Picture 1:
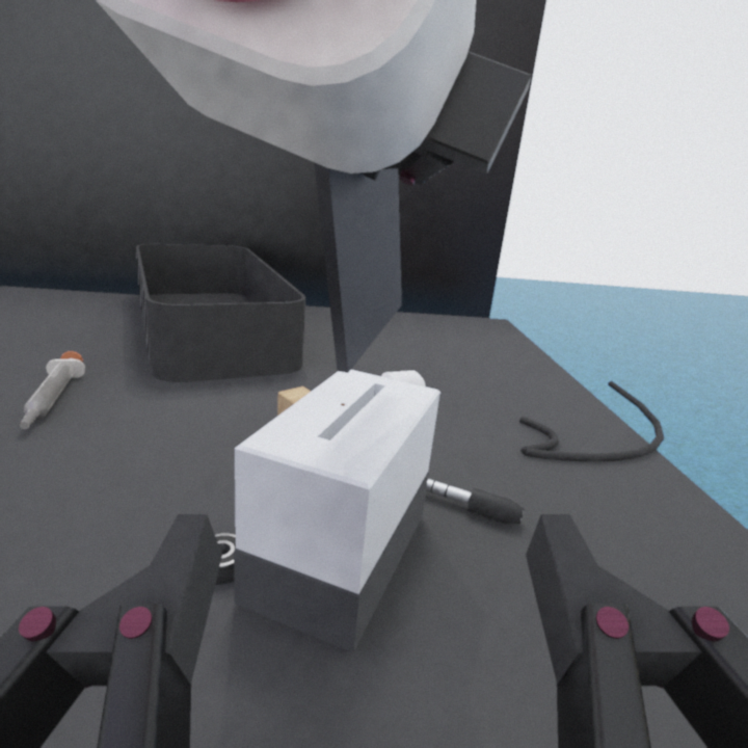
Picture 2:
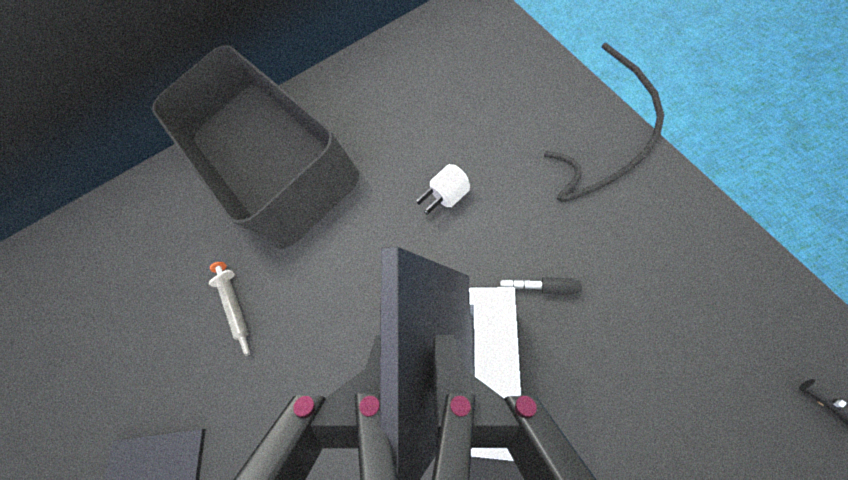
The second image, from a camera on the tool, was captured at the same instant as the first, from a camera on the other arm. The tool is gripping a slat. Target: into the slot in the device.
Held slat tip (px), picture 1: (372, 335)
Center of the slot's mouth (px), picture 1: (355, 408)
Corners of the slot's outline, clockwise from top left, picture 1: (316, 436), (374, 383), (386, 385), (330, 440)
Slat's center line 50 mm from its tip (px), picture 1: (364, 203)
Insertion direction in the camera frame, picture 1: [-0.09, 0.92, 0.37]
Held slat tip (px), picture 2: (466, 334)
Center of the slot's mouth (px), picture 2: (470, 355)
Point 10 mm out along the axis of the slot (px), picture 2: (467, 353)
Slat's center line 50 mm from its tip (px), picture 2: (439, 347)
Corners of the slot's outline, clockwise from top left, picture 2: (465, 303), (474, 303), (475, 413), (465, 413)
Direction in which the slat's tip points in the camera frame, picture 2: [0.33, 0.17, 0.93]
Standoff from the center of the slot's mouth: 29 mm
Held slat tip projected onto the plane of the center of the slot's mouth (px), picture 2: (473, 342)
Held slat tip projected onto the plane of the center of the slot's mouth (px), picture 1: (366, 403)
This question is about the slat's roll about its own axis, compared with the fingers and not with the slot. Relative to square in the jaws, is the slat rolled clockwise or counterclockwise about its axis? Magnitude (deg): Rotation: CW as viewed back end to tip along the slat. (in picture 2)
Counterclockwise, 1°
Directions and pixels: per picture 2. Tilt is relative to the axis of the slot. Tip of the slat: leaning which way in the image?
Right
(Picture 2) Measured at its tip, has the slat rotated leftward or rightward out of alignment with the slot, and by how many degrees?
Rightward, 4°
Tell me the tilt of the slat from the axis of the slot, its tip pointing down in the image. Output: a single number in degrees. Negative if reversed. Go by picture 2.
-13
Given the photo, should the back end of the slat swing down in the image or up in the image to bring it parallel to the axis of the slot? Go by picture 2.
Up
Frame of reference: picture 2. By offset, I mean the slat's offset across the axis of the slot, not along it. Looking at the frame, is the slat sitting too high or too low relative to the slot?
Too high
